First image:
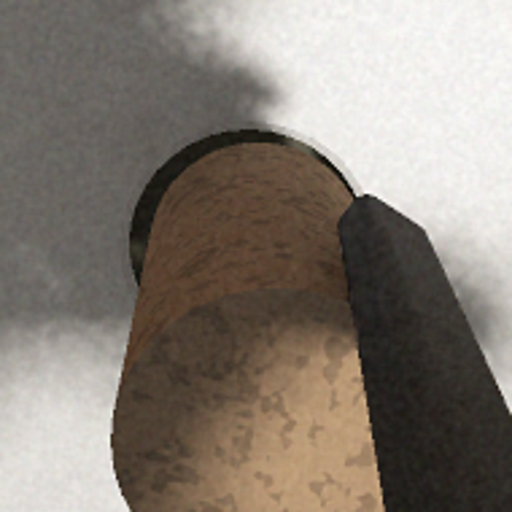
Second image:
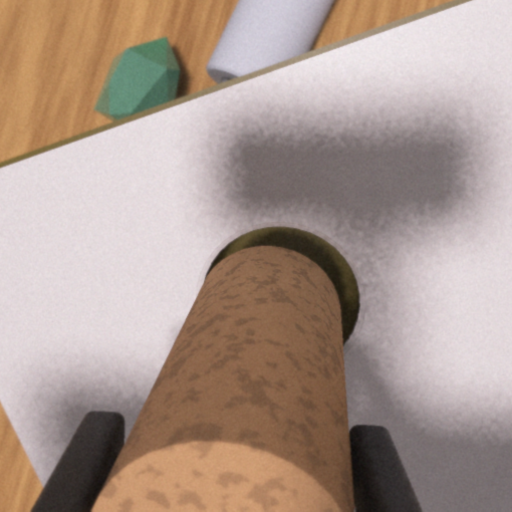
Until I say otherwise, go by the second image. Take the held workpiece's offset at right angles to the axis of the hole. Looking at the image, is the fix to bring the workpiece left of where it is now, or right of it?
The fix is to bring it right.

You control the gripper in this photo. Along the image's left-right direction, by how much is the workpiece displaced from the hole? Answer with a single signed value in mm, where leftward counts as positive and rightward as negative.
+2.2 mm

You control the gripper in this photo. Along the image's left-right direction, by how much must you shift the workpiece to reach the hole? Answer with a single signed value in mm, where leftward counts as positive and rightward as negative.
-2.2 mm
